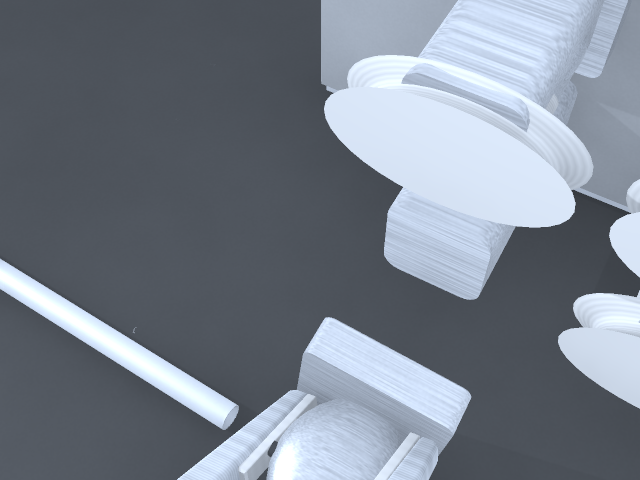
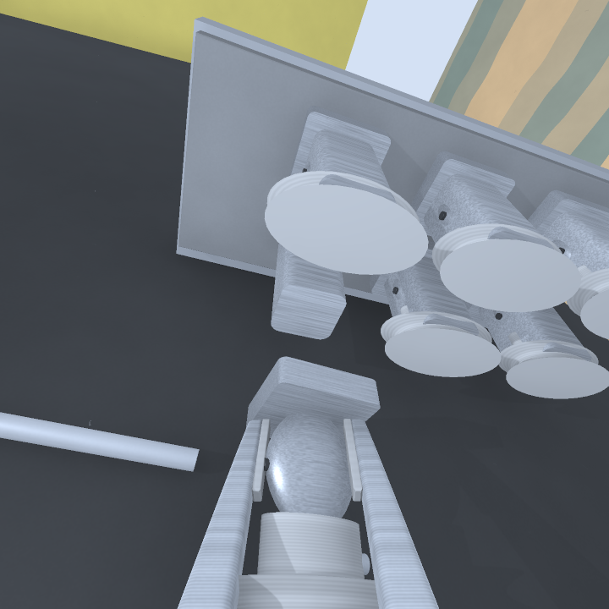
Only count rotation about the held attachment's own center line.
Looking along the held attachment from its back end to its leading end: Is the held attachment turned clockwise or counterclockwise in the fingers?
Clockwise
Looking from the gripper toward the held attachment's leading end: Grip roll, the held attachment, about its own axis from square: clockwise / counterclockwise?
Clockwise
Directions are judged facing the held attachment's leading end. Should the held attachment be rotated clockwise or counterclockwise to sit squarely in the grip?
Clockwise
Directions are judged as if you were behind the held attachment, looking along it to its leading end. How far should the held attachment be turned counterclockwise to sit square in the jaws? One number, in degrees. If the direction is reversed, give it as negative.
24
